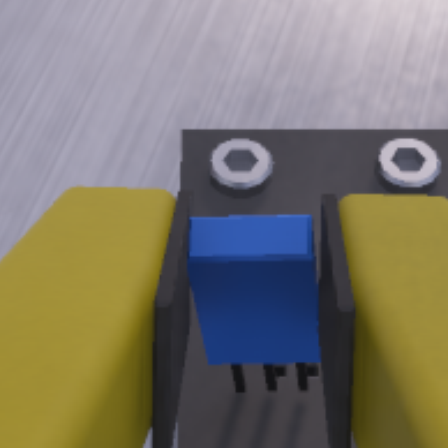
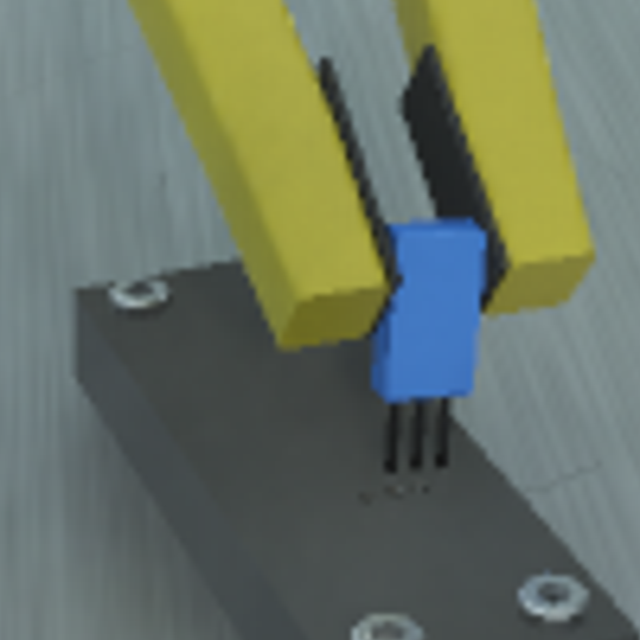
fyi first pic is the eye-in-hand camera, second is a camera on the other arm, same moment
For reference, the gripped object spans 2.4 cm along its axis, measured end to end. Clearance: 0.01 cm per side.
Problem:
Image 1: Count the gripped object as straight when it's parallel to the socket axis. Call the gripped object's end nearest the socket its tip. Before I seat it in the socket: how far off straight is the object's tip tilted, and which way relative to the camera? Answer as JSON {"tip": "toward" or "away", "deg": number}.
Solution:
{"tip": "away", "deg": 8}

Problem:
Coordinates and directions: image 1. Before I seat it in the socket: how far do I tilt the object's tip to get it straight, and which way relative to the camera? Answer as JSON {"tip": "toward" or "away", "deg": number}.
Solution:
{"tip": "toward", "deg": 8}
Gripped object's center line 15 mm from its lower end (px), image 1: (258, 297)
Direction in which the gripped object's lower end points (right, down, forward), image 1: [0.08, 0.64, 0.76]
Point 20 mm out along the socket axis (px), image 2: (399, 300)
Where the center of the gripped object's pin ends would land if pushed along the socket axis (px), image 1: (272, 390)

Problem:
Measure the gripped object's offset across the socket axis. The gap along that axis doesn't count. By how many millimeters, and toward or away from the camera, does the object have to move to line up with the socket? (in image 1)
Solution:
2.3 mm away from the camera.

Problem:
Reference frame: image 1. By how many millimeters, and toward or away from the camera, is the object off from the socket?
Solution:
2.3 mm toward the camera.
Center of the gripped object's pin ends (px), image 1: (272, 387)

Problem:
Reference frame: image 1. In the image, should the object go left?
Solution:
No
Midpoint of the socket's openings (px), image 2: (392, 491)
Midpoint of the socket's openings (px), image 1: (310, 370)
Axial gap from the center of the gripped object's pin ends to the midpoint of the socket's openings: 0.5 mm

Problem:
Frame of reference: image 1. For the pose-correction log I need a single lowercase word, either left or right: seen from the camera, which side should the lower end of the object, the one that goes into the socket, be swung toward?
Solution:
left

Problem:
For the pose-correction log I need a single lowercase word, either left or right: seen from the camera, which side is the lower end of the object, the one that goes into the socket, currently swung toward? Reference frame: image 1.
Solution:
right
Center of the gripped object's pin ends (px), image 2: (415, 469)
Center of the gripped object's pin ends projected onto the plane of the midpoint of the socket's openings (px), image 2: (415, 473)

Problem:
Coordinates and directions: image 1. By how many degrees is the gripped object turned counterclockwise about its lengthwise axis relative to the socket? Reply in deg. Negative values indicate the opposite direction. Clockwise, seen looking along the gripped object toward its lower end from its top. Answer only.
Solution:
-3
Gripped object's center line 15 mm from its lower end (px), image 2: (427, 316)
